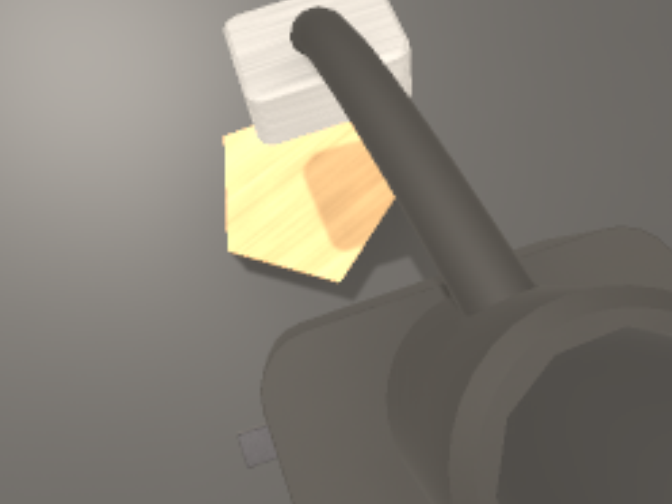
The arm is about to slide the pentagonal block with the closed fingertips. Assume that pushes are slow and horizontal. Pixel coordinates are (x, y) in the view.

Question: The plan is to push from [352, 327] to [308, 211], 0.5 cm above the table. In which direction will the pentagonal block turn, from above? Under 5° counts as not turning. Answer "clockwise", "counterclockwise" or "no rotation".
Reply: no rotation

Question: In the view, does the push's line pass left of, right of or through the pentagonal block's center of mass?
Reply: Through it

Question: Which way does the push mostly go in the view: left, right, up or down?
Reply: up
